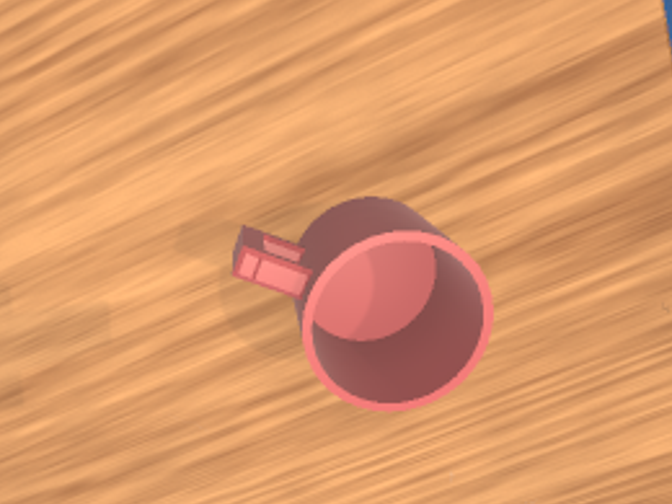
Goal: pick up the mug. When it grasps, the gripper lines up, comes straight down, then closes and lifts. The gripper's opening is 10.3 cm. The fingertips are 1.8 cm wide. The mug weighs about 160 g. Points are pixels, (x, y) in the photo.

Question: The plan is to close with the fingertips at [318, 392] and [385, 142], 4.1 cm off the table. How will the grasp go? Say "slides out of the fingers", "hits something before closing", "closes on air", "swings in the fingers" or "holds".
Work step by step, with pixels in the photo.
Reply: Way in: clear.
The fingers overlap it by 3.4 cm from their tips.
Width at the pads: 6.5 cm
Once gripped, the pads press on it about 10° from head-on.
Weight: about 160 g
Center of mass: [363, 288], 0.9 cm horizontally from the middle of where it's gripped
The pads can hold that.
Answer: holds
